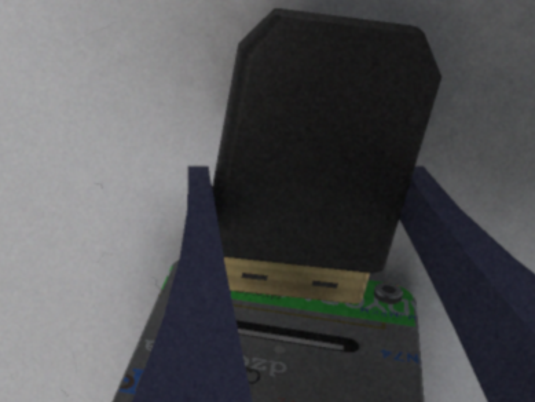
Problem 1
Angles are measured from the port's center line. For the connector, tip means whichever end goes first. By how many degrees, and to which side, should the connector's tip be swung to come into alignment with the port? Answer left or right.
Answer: 7.1 degrees, right
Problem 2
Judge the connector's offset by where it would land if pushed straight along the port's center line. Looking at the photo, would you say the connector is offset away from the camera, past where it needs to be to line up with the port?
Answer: No
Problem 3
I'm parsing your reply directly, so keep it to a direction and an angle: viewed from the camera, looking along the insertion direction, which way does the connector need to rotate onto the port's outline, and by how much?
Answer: clockwise 14.6°
